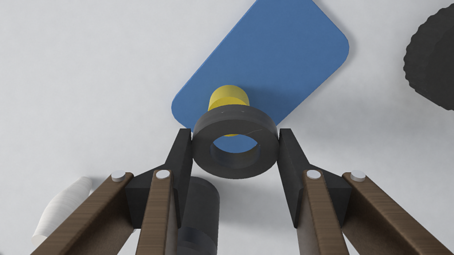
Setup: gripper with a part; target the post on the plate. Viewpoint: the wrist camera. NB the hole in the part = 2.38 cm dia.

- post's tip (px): (229, 117)
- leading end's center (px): (235, 136)
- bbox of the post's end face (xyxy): [207, 96, 250, 136]
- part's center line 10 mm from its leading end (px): (235, 152)
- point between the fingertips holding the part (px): (235, 146)
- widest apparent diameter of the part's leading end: 84 px
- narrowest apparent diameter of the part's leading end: 59 px
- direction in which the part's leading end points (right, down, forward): [0.03, -0.69, 0.73]
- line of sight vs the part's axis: 45 deg
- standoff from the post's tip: 15.8 mm
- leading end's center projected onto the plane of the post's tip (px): (235, 122)
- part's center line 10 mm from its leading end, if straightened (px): (235, 147)
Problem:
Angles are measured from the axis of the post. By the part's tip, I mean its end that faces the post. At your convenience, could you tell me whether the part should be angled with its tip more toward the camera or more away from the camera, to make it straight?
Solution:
Away
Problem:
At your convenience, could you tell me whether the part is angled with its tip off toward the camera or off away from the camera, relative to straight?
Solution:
Toward
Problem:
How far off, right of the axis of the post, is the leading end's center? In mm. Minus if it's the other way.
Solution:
3.2
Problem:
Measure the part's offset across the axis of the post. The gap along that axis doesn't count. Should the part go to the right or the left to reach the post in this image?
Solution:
The left
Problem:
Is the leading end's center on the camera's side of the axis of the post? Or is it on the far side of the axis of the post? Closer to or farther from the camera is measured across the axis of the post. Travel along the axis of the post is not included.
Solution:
far side
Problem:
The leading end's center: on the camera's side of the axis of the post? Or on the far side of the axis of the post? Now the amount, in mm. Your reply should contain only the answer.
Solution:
3.1 mm to the far side
